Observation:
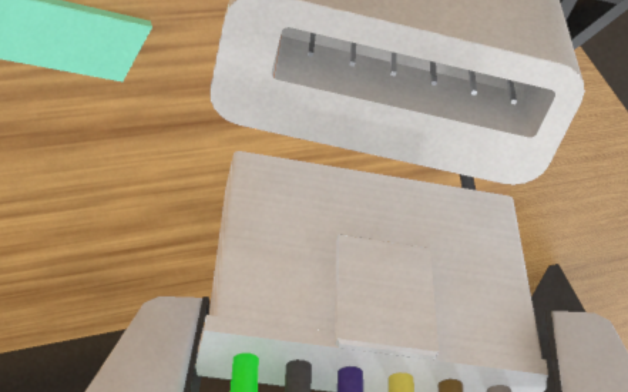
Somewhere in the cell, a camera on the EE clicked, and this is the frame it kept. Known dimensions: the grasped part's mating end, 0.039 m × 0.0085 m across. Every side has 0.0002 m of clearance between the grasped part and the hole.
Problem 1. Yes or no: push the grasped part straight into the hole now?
No. Tilt the grasped part's rear end 2° left and 5° toward the camera, pivoting on its leading end. Shift the grasped part 6.1 mm right and 10.5 mm toward the camera. Then guide it straight in.
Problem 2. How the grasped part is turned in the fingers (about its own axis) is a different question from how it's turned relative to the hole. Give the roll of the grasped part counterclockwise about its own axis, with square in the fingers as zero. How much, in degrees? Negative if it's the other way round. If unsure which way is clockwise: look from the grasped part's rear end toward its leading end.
-14
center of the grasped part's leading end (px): (370, 193)
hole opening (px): (414, 84)
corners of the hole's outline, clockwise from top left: (283, 25), (557, 91), (534, 138), (269, 78)
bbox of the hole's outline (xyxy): [269, 25, 557, 138]
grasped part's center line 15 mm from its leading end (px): (373, 282)
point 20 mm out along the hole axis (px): (417, 179)
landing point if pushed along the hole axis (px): (371, 143)
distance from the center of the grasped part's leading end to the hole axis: 12.1 mm
